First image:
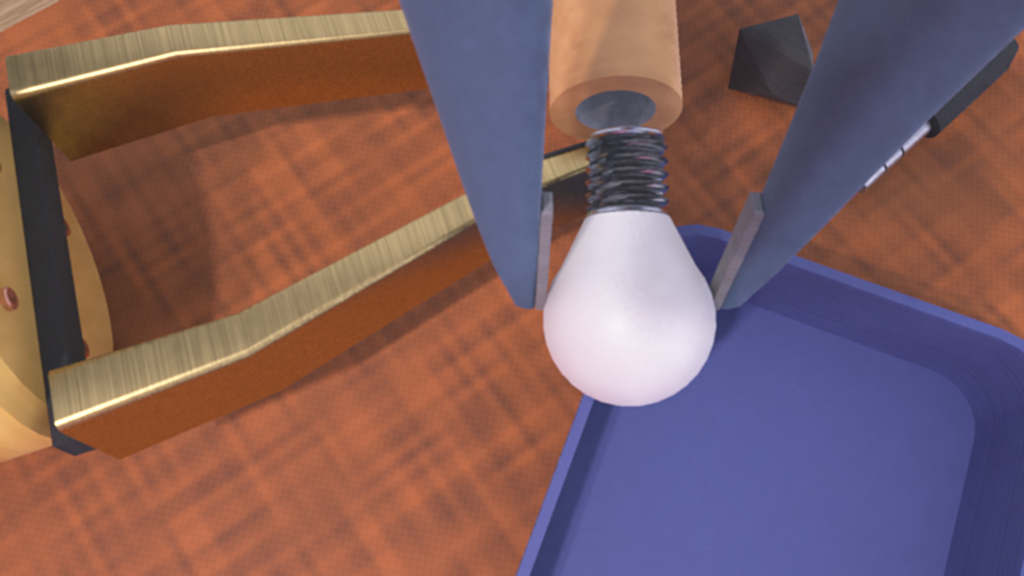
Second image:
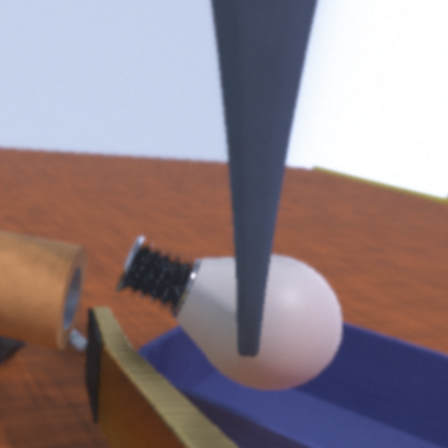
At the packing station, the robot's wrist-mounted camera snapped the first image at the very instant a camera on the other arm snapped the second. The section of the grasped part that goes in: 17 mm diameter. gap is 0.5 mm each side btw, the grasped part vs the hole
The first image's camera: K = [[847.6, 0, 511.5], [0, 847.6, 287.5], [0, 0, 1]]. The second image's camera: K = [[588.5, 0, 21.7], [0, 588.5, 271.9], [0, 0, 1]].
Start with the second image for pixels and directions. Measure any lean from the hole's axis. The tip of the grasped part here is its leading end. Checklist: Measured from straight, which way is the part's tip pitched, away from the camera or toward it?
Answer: The tip is pitched 4° toward the camera.
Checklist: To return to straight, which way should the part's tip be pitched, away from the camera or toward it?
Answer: The tip should be pitched 4° away from the camera.
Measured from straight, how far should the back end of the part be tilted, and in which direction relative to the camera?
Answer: 4°, toward the camera
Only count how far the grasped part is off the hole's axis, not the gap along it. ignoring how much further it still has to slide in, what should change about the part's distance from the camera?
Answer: make it farther
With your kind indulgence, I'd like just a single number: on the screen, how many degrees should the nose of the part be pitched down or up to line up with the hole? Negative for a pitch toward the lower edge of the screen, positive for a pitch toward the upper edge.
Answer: -12°
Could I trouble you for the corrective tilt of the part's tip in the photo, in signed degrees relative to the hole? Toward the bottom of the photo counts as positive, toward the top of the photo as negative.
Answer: +12°
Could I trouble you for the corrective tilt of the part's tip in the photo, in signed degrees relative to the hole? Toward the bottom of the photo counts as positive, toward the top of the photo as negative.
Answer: +12°
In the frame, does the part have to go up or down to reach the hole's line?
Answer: It has to go down in the frame.
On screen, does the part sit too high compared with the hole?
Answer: Yes
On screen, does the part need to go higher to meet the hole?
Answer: No
